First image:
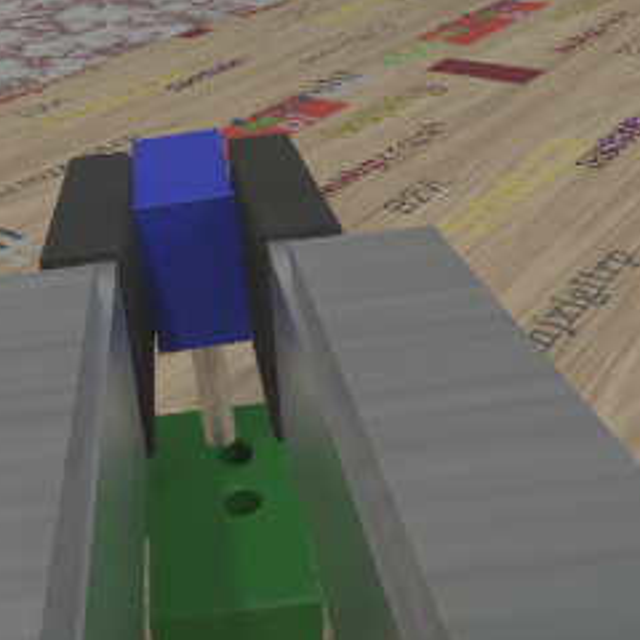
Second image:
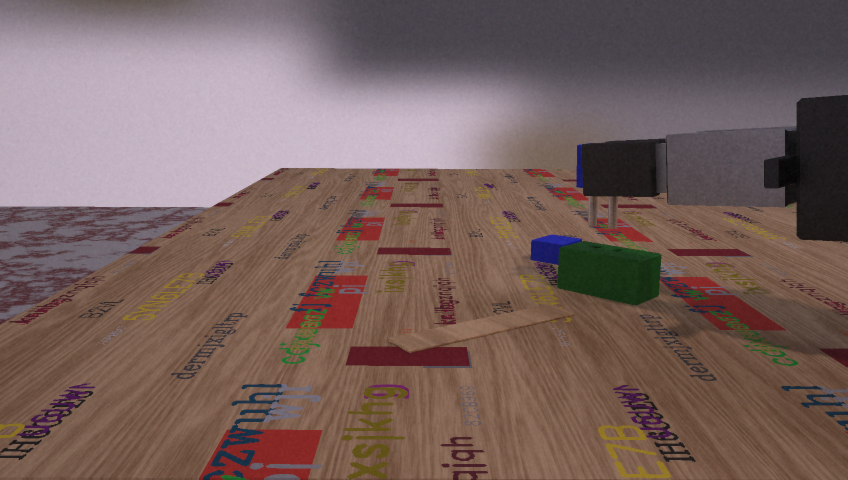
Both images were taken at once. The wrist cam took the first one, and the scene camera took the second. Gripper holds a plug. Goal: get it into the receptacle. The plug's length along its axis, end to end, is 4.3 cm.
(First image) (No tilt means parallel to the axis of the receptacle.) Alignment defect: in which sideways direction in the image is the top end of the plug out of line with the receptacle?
Left
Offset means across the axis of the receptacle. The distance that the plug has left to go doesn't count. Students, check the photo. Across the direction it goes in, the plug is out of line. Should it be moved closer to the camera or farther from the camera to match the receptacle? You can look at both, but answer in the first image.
Closer
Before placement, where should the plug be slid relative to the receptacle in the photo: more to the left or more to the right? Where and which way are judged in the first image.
It should be slid more to the right.
